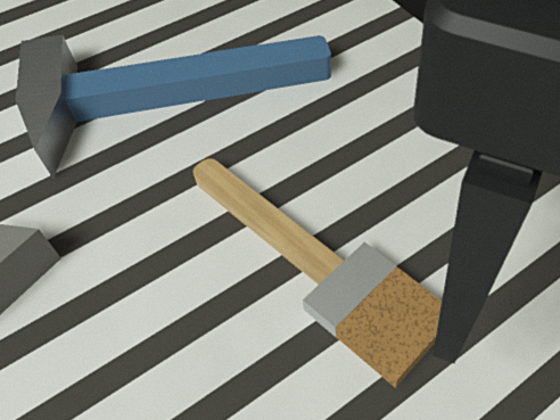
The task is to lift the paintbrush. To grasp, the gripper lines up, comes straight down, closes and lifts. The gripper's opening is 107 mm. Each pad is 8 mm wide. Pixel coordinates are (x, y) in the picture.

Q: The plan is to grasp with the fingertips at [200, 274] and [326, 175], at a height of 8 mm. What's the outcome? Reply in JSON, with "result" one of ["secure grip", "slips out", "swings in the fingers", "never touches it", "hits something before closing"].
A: {"result": "secure grip"}
